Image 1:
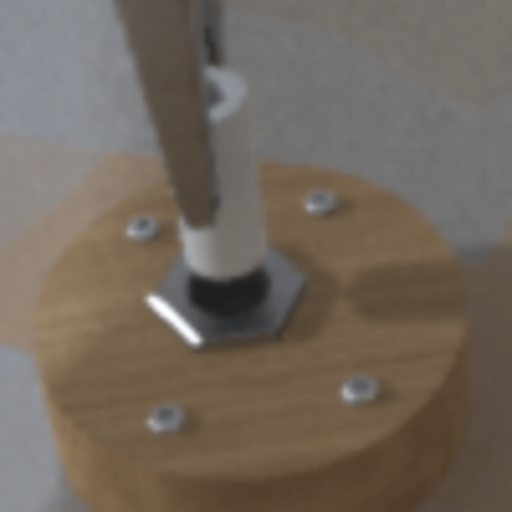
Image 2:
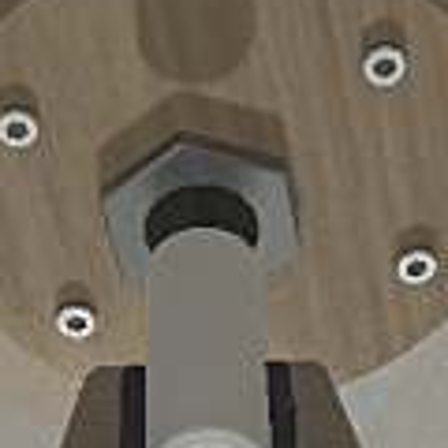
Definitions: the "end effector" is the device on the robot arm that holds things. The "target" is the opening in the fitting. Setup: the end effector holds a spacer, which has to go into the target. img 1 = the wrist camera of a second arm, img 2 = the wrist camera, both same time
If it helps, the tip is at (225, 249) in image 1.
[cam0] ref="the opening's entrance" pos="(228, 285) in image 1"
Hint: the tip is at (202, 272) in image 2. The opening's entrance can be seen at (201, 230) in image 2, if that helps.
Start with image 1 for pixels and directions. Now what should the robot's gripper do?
It's lined up and straight, so slide it straight in.
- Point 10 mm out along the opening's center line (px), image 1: (220, 233)
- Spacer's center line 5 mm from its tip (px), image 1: (222, 222)
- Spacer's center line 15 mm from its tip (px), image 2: (206, 375)
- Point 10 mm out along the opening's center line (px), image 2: (203, 294)
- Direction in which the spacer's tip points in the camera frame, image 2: [0.00, -0.53, 0.85]
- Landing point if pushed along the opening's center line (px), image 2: (201, 227)
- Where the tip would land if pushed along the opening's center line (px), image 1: (230, 285)
